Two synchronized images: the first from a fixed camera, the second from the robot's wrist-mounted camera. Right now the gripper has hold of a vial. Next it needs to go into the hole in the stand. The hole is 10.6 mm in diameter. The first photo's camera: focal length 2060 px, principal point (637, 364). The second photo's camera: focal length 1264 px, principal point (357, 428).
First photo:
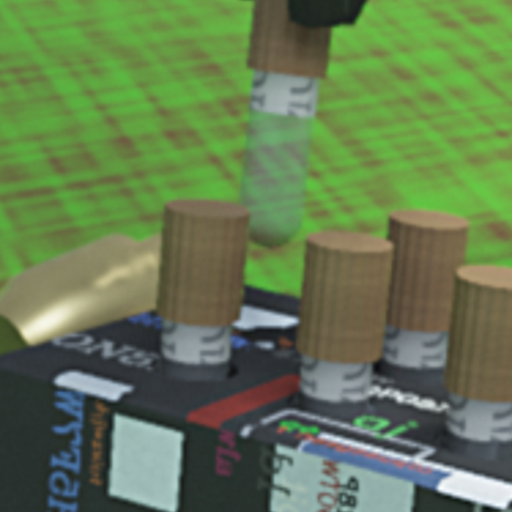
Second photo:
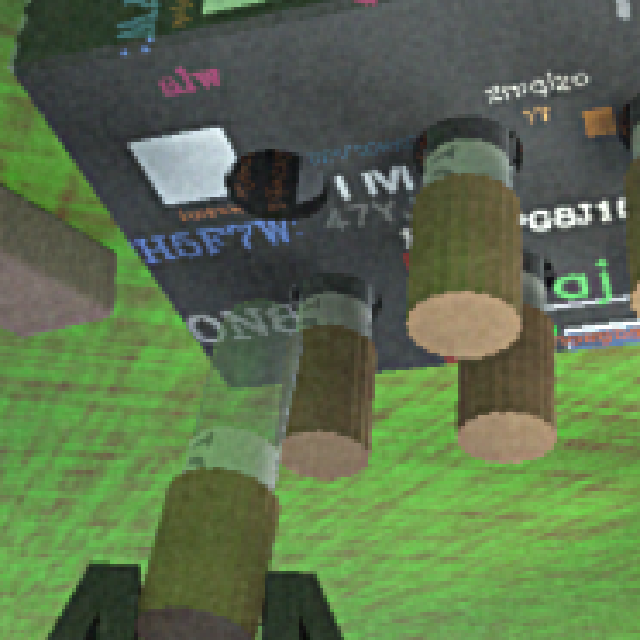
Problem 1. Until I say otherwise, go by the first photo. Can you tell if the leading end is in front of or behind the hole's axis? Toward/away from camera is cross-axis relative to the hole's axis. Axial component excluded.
in front

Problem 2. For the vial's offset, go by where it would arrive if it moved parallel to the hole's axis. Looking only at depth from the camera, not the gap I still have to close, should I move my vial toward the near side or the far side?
Toward the far side.

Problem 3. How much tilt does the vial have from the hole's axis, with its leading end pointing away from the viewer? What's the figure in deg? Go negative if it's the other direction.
-6

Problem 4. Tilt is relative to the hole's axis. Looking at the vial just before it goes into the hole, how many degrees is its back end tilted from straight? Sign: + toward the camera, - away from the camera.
-6°

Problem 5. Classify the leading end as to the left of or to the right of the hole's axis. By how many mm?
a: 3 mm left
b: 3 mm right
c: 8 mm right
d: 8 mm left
a

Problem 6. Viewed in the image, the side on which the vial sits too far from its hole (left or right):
Left
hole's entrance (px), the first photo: (280, 337)
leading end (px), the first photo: (266, 246)
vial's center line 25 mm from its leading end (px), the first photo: (289, 47)
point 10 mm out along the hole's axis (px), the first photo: (287, 262)
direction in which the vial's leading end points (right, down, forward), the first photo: [-0.14, 0.98, 0.16]
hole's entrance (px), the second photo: (276, 187)
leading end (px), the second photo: (266, 311)
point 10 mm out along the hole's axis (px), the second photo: (266, 267)
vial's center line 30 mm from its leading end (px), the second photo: (205, 583)
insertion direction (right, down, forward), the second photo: [0.06, -0.86, 0.51]
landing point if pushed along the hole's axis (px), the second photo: (278, 211)
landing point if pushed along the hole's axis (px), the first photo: (258, 340)

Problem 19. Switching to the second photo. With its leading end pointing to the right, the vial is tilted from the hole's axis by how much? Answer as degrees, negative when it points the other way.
4

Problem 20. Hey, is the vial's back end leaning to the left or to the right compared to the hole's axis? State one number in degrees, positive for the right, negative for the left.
-4
